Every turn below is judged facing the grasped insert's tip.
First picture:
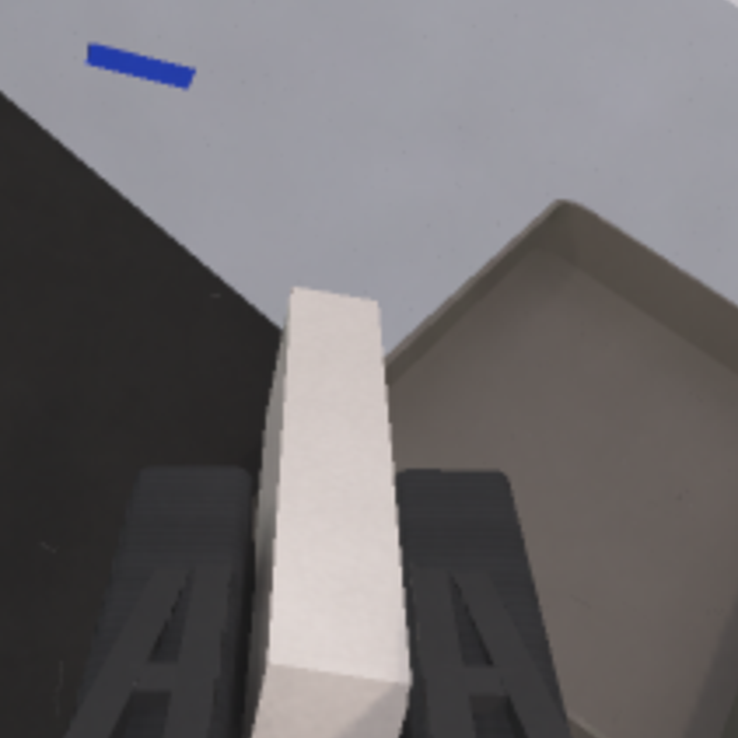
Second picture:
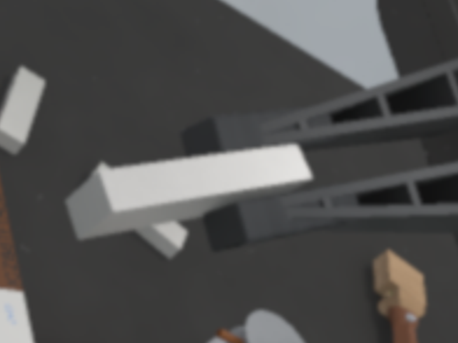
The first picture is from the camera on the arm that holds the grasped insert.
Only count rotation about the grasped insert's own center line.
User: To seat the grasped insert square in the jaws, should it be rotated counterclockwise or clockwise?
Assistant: Clockwise
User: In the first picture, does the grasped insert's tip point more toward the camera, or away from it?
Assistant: Away
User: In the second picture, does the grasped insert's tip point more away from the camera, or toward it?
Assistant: Toward
